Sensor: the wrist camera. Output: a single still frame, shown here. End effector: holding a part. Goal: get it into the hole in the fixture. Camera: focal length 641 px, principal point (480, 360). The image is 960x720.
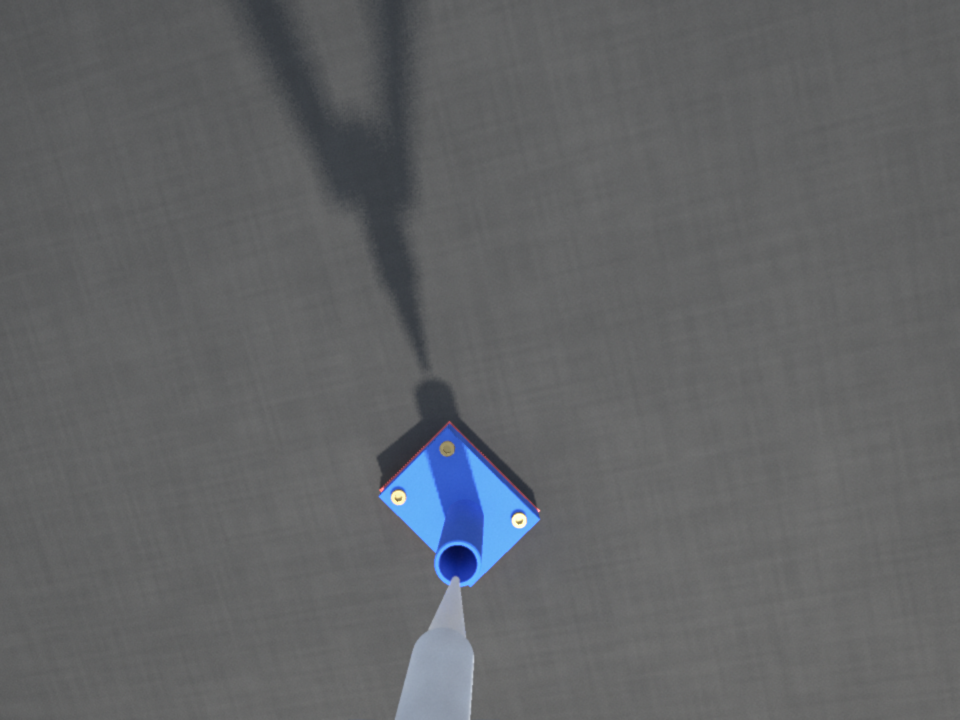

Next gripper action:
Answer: It's lined up and straight, so push it straight in.
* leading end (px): (455, 580)
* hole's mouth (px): (457, 563)
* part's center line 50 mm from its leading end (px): (440, 675)
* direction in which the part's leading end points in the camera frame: [0.03, -0.05, 1.00]
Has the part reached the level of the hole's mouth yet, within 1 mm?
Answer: no
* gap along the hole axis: 0.0122 m
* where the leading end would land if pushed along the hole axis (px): (458, 564)
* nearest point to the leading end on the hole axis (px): (455, 579)
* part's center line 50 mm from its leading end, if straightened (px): (440, 676)
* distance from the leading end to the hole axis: 0.0001 m
